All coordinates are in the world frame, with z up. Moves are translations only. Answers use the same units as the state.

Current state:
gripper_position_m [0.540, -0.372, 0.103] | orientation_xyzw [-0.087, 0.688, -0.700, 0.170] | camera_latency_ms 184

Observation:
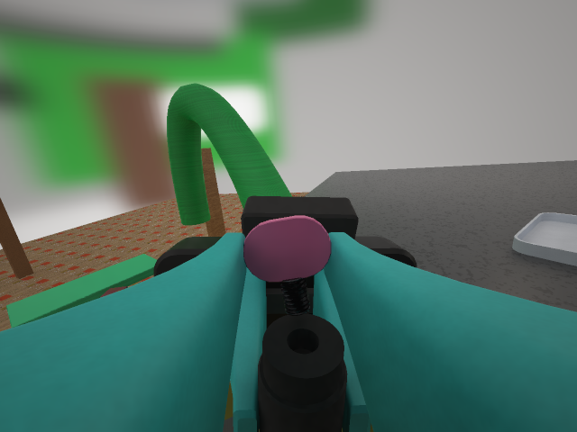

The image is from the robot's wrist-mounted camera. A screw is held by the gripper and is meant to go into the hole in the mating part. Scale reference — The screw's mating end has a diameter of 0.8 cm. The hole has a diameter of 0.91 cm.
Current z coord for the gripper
0.103
